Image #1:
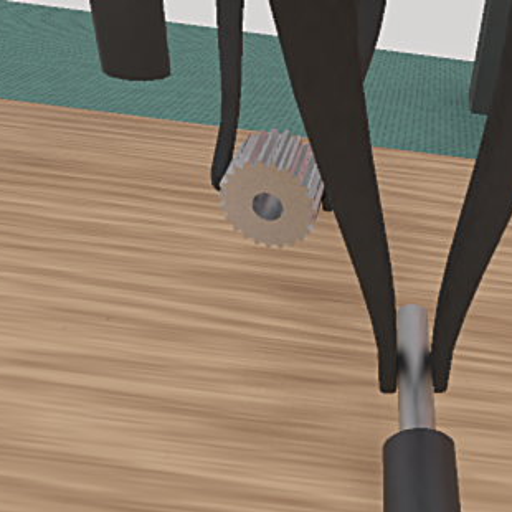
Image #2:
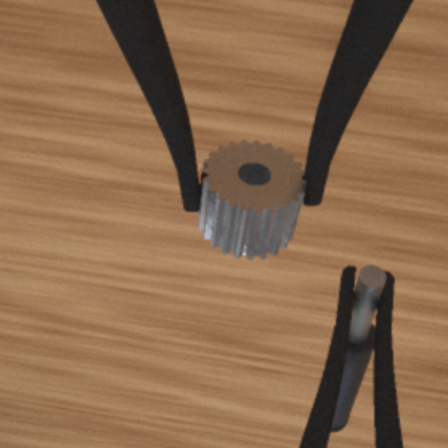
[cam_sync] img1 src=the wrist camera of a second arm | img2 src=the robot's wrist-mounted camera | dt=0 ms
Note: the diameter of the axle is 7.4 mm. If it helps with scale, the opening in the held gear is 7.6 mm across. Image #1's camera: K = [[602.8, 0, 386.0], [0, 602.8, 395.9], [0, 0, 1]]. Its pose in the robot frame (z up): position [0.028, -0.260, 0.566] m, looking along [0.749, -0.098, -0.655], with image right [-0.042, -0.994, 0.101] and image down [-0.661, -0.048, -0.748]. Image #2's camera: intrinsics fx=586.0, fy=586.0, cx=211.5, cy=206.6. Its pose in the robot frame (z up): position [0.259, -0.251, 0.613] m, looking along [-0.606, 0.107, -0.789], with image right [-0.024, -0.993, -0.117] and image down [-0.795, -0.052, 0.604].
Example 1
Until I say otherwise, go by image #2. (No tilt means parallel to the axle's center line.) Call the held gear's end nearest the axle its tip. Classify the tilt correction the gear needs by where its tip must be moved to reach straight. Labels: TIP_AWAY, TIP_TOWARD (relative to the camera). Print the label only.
TIP_AWAY
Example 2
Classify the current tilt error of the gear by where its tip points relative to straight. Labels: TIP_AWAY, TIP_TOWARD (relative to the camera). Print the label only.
TIP_TOWARD
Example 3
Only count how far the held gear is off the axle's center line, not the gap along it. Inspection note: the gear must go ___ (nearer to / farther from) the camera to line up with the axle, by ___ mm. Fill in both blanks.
Farther from, 9.1 mm
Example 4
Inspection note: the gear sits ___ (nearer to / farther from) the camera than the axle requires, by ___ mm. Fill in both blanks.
Nearer to, 9.1 mm
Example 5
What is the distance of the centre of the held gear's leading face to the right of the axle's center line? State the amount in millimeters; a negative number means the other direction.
-34.1
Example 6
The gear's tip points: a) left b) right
a
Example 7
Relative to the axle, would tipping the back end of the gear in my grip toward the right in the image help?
No
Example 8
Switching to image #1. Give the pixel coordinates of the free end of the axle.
[411, 315]
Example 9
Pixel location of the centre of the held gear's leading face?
[267, 207]
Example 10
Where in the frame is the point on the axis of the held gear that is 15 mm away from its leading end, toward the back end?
[280, 175]
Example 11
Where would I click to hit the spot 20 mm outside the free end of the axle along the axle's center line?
[408, 255]
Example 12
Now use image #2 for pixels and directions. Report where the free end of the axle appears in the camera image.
[372, 276]
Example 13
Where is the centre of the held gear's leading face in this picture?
[246, 221]
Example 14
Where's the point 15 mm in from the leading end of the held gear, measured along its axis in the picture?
[254, 177]
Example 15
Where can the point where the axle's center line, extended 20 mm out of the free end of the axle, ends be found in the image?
[385, 233]
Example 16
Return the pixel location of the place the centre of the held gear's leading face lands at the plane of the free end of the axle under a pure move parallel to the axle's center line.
[246, 283]
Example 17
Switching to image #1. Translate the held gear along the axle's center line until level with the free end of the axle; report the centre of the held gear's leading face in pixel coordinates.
[254, 290]
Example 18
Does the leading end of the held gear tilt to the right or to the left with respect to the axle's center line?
left
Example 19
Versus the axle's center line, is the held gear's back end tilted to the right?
yes
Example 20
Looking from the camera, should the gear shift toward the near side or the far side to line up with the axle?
Far side
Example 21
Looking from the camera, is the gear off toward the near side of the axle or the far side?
Near side
